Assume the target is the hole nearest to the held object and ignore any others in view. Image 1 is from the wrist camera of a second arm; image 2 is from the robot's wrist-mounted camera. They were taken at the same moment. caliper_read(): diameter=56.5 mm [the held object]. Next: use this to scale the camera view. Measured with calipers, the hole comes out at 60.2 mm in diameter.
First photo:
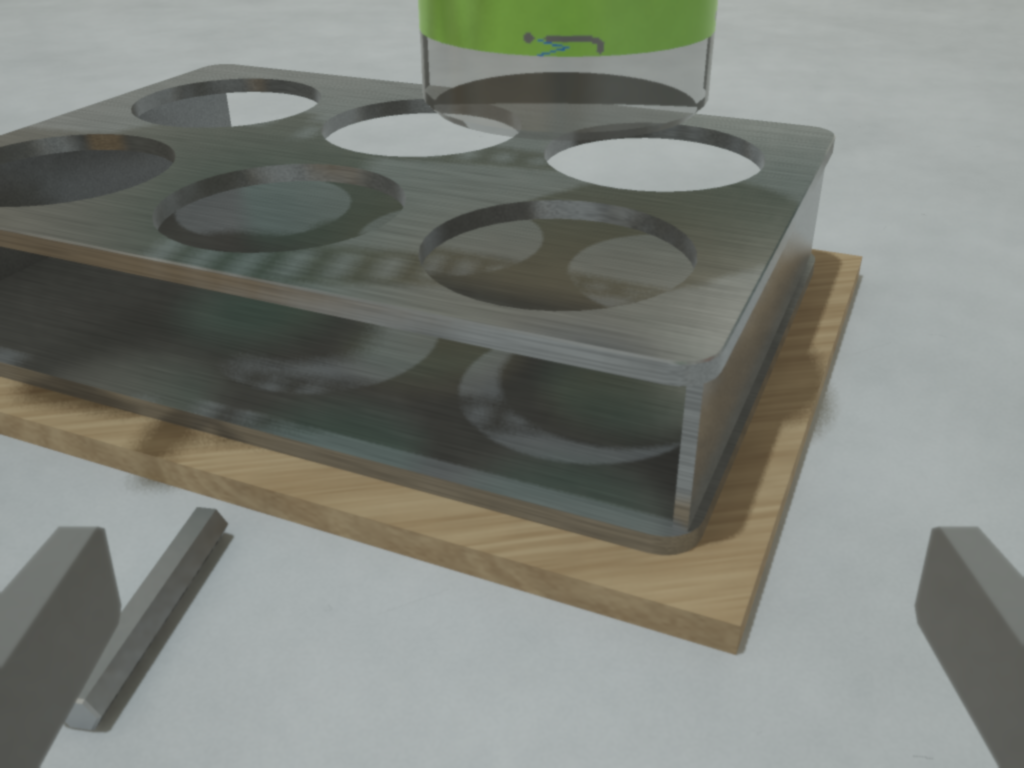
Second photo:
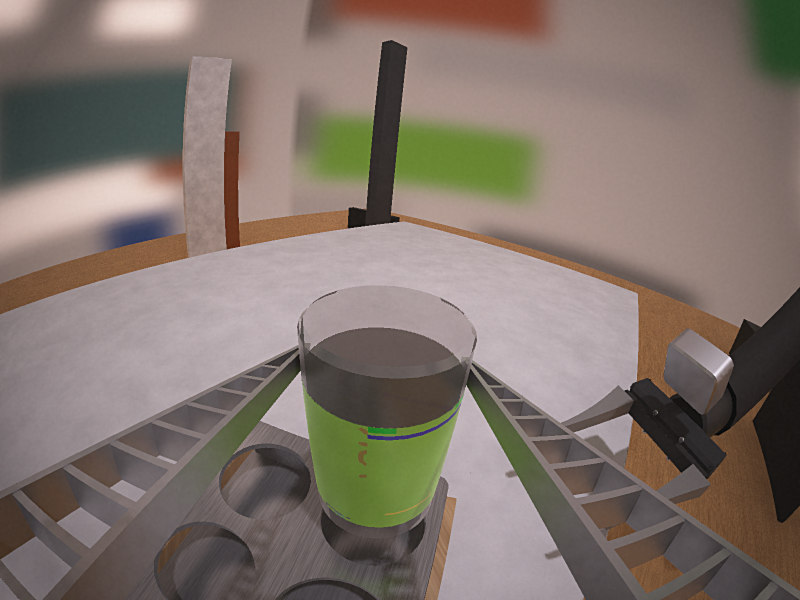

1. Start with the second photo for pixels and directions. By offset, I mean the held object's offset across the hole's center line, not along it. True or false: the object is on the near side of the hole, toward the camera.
False
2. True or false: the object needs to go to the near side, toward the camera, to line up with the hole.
True
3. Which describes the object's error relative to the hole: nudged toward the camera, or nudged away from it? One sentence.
It's nudged away from the camera.
